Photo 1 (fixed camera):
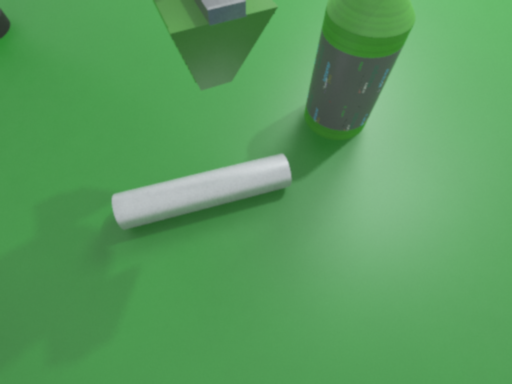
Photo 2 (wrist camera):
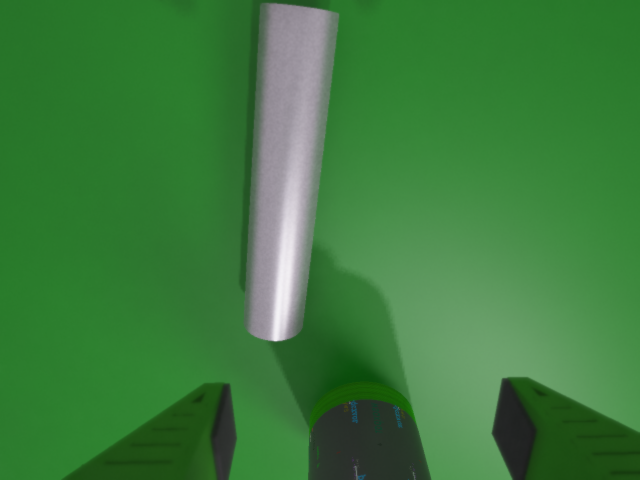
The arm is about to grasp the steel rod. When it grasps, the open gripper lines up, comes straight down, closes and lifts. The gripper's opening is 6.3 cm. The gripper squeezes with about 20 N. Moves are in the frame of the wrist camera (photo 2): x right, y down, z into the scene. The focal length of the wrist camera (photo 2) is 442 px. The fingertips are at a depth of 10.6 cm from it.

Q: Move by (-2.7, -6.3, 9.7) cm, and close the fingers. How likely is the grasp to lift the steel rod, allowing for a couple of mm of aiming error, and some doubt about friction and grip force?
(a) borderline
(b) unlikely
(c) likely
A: a
